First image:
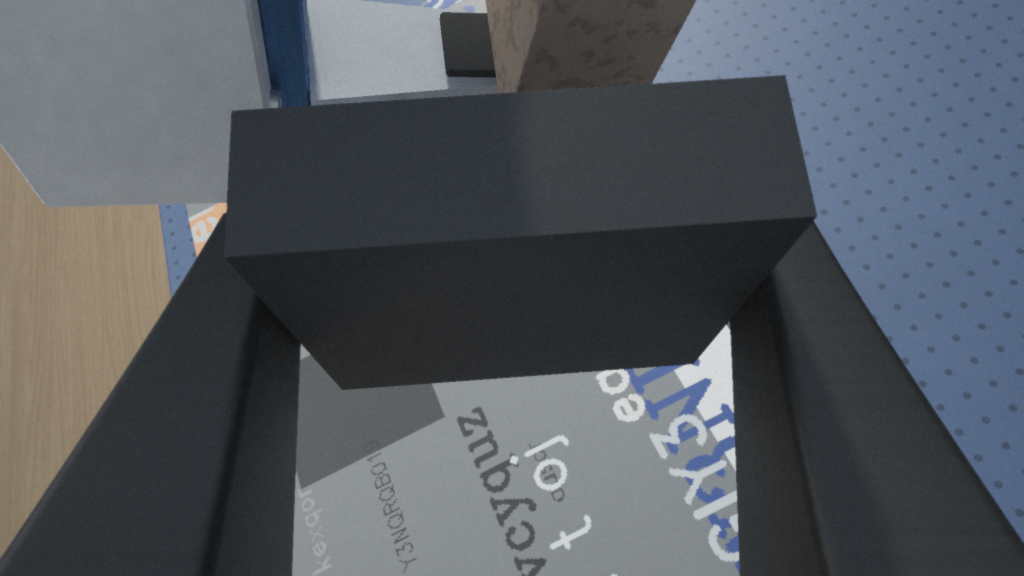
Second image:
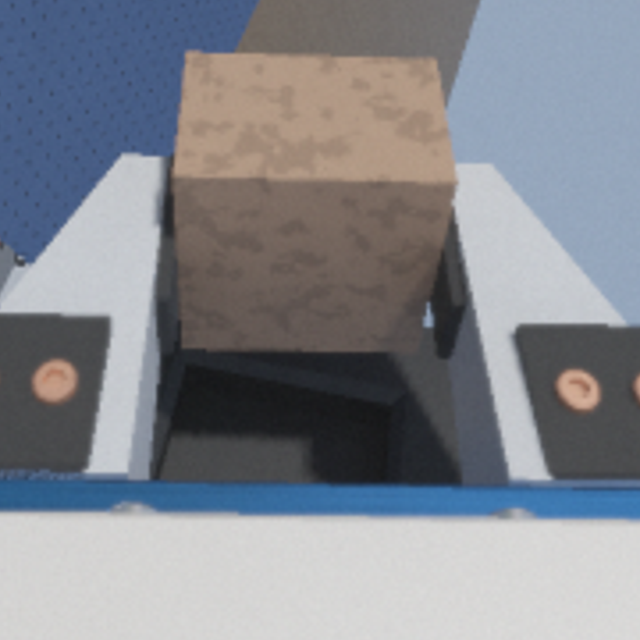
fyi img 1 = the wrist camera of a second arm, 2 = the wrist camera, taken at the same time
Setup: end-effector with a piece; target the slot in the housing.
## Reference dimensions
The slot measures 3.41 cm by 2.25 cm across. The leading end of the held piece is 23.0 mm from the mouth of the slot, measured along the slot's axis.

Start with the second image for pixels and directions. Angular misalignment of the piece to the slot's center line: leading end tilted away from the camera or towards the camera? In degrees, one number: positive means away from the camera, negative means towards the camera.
3

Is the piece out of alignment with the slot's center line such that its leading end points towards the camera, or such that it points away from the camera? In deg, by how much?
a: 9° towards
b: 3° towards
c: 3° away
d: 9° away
c
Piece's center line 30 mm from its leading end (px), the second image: (310, 149)
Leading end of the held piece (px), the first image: (592, 70)
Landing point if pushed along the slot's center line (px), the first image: (610, 211)

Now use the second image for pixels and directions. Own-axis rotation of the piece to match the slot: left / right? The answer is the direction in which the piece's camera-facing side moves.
Left

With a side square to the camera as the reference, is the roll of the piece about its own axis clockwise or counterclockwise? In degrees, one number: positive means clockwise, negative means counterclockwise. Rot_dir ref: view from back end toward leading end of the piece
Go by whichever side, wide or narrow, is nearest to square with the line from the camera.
-5
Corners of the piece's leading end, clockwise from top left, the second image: (192, 226), (402, 231), (416, 353), (182, 349)

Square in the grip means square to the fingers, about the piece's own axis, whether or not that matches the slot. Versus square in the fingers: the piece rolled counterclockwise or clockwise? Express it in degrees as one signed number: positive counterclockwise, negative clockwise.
0
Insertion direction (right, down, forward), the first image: [0.07, 0.94, -0.34]
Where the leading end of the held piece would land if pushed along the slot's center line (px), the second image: (285, 374)

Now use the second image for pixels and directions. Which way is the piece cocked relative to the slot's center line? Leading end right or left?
Right

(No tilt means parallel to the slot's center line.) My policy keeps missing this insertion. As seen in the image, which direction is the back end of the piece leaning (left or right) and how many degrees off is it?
Left, 2 degrees

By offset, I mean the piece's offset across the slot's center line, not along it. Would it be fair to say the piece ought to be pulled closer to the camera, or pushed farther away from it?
pulled

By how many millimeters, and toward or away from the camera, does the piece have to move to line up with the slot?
12 mm toward the camera.
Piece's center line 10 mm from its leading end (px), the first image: (581, 16)
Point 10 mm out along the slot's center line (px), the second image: (282, 407)
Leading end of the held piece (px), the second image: (298, 287)
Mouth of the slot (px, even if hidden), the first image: (526, 215)
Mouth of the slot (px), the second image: (277, 442)
